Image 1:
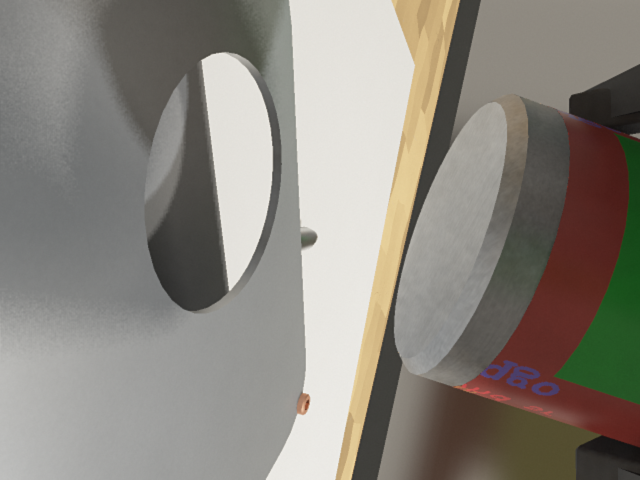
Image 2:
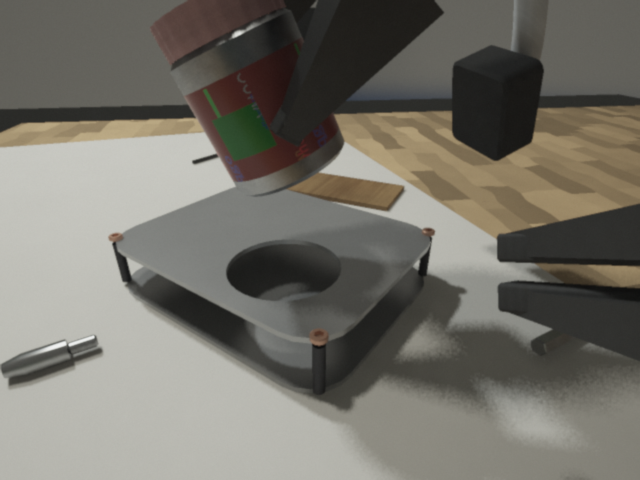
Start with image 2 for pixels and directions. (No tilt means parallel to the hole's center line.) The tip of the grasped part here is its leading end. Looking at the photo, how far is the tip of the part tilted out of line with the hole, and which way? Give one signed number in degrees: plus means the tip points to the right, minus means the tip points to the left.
24°
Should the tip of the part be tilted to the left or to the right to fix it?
The tip should be tilted to the left.
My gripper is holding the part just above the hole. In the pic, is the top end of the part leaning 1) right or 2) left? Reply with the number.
2
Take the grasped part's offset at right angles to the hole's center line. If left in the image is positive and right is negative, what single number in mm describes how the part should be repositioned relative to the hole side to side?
+5.3 mm
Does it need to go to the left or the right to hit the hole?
left
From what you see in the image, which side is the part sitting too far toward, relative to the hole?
The right
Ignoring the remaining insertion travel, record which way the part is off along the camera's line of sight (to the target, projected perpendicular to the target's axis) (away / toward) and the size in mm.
Away, 4.2 mm
